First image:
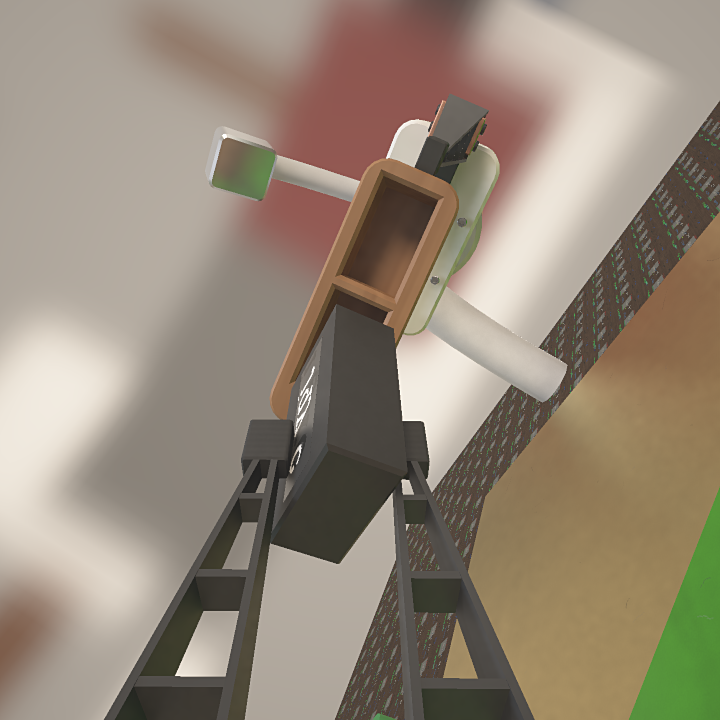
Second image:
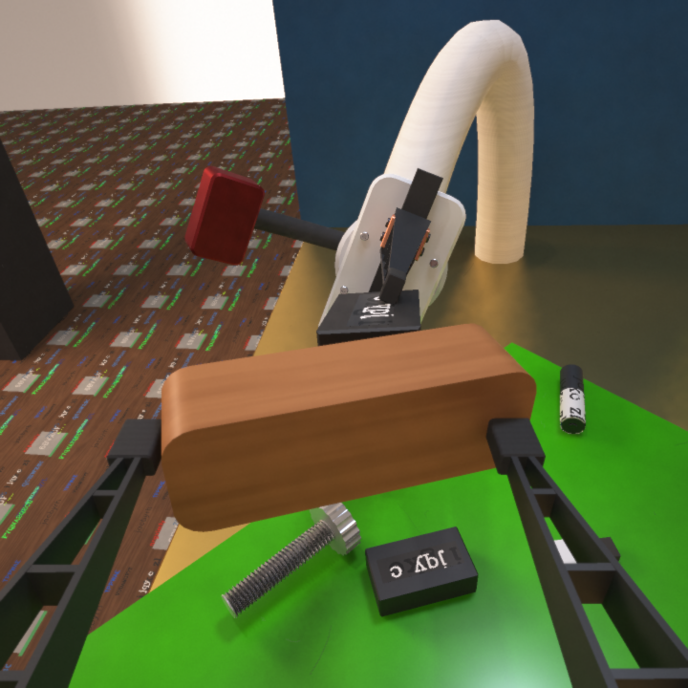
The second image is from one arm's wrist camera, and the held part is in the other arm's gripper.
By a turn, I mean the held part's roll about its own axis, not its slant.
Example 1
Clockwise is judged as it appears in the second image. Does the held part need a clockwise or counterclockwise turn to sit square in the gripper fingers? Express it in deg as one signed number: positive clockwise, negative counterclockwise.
25

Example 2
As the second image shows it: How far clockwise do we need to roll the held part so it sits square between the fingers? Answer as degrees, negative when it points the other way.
25

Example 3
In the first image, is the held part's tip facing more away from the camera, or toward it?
away

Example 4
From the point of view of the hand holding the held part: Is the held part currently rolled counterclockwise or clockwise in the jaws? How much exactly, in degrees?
clockwise, 25 degrees
